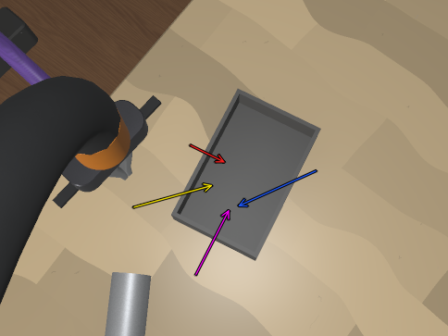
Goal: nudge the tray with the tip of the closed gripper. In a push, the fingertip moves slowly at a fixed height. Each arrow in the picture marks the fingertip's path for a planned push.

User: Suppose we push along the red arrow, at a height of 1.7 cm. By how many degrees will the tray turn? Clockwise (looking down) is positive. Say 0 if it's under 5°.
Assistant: 0

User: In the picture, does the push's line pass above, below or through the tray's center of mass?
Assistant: Through it

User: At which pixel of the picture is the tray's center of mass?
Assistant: (246, 175)

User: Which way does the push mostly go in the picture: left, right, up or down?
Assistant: right

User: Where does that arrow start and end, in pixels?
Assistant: From (190, 145) to (223, 161)
